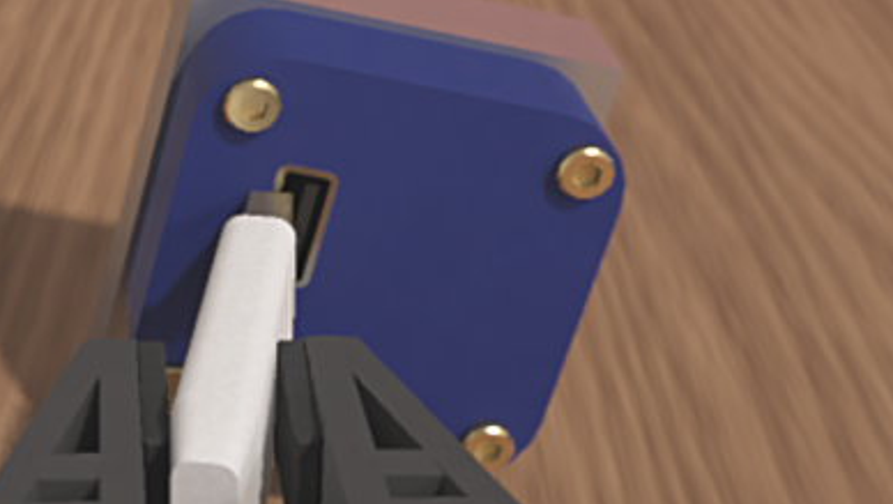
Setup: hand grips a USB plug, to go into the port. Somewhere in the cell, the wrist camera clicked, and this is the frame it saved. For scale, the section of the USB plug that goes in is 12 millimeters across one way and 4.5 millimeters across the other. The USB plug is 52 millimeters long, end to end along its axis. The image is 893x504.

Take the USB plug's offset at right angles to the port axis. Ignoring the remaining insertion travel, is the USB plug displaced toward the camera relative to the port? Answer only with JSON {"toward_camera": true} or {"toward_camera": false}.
{"toward_camera": false}
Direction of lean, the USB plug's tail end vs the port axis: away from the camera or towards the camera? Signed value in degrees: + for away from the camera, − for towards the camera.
-4
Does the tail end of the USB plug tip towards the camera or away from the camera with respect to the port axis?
Towards
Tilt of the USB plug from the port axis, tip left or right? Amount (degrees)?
Right, 10°
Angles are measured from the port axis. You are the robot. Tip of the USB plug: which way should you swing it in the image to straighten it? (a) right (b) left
b
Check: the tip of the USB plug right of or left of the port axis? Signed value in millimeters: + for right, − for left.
-2.8
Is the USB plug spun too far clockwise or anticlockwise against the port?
anticlockwise
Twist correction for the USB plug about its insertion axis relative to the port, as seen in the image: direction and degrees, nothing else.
clockwise 13°
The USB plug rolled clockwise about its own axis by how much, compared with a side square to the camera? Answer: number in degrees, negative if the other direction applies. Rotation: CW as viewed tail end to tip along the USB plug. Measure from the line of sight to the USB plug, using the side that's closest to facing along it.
-10
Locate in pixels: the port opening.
[293, 226]
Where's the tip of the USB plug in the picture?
[270, 243]
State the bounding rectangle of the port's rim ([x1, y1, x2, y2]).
[255, 170, 332, 282]
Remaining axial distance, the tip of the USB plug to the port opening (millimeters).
0.7 mm
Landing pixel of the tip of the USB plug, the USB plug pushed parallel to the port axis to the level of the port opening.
[269, 239]
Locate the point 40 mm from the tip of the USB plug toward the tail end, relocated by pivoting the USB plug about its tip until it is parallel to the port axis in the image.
[314, 469]
